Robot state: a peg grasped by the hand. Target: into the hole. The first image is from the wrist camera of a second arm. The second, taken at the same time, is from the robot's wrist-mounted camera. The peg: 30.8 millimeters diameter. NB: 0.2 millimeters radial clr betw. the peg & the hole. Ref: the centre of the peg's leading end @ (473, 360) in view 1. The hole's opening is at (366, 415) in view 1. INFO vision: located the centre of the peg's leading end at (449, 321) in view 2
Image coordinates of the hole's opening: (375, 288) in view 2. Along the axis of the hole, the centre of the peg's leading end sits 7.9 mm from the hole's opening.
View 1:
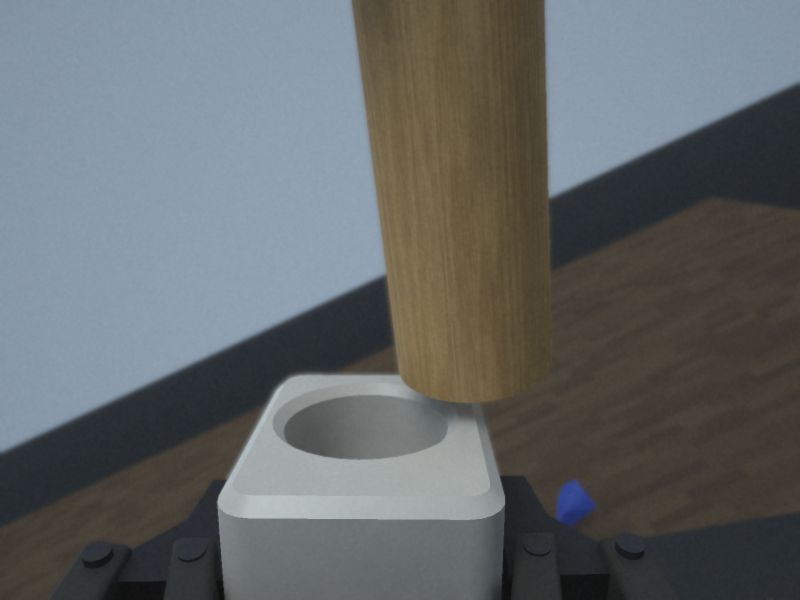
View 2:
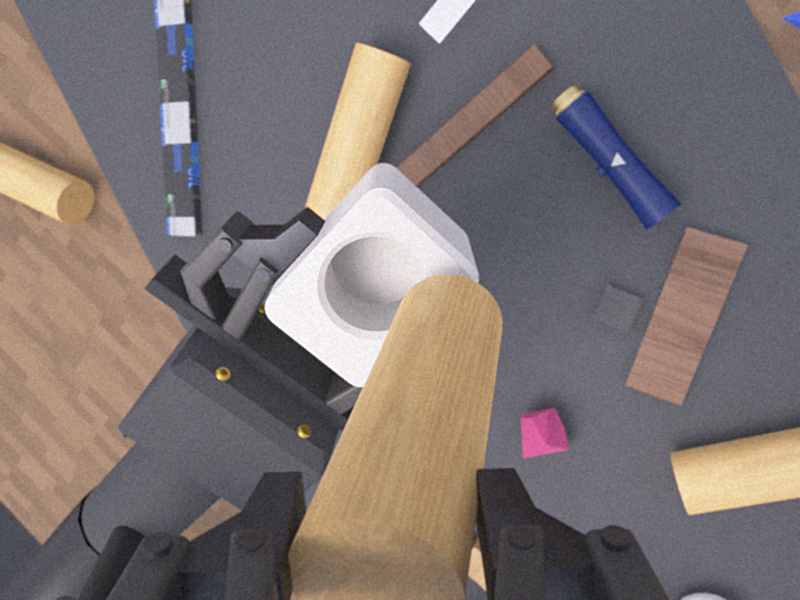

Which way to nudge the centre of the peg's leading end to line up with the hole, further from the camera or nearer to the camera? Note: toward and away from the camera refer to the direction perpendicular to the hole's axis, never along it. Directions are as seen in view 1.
Nearer
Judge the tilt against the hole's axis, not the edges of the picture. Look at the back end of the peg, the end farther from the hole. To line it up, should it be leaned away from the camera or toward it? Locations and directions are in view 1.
Away
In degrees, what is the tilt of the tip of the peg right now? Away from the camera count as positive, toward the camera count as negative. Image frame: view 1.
+10°
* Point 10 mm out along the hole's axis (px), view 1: (365, 366)
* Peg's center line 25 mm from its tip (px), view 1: (465, 243)
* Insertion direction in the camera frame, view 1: [0.00, 0.97, 0.24]
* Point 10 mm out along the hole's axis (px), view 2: (373, 301)
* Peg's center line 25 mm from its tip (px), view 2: (436, 366)
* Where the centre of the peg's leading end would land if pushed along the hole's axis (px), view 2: (448, 310)
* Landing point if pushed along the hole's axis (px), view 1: (473, 397)
